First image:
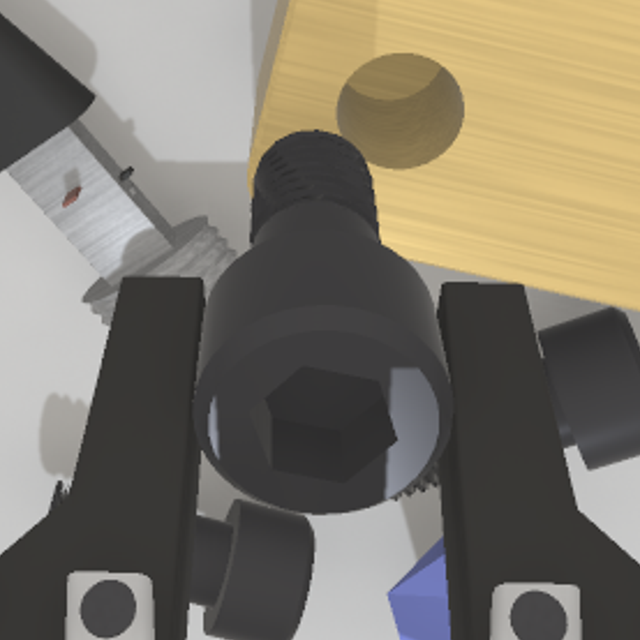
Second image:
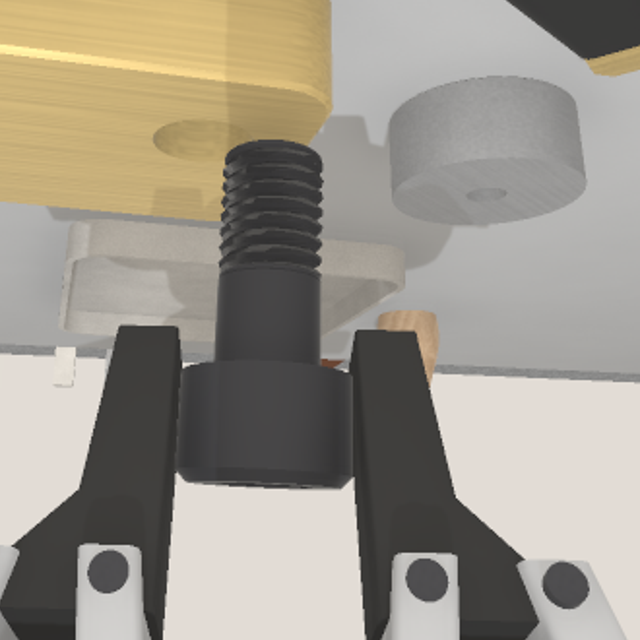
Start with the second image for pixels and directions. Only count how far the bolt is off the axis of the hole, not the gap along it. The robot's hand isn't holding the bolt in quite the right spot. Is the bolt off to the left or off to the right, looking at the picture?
It's off to the right.
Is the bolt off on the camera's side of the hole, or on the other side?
the camera's side
